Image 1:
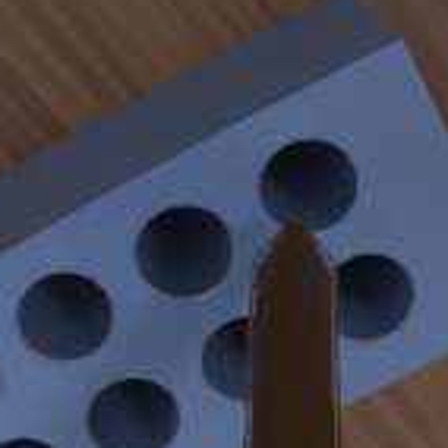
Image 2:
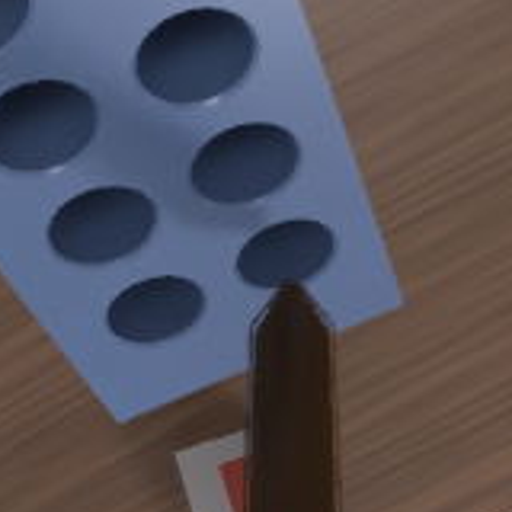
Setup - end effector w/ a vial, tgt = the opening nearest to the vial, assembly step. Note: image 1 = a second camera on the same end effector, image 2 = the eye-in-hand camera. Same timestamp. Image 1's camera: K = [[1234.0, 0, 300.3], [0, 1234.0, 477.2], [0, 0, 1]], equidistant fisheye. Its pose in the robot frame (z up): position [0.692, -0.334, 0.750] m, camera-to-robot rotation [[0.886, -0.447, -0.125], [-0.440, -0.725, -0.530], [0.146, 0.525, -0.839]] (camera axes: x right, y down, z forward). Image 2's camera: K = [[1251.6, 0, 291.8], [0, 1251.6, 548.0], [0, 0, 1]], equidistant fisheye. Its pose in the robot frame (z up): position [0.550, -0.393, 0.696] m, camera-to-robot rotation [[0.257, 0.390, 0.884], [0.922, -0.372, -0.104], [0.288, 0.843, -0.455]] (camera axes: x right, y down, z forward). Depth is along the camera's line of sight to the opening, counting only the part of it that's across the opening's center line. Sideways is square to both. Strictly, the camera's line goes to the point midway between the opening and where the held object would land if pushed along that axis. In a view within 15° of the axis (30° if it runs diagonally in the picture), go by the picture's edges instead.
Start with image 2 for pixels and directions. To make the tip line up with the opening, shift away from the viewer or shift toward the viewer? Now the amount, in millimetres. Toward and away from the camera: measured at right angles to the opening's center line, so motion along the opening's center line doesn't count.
away, 4 mm
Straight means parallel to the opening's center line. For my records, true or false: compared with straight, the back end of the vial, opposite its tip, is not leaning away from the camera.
True
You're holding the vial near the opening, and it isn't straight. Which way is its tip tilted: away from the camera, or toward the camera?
away
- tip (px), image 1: [294, 225]
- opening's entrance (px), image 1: [309, 188]
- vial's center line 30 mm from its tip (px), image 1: [293, 378]
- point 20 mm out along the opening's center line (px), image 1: [332, 236]
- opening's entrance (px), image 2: [286, 257]
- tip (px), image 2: [292, 286]
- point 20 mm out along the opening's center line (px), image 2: [329, 363]
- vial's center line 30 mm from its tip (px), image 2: [292, 441]
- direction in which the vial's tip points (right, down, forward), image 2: [0.00, -0.77, 0.64]
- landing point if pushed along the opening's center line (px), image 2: [274, 242]
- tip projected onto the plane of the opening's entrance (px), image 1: [285, 205]
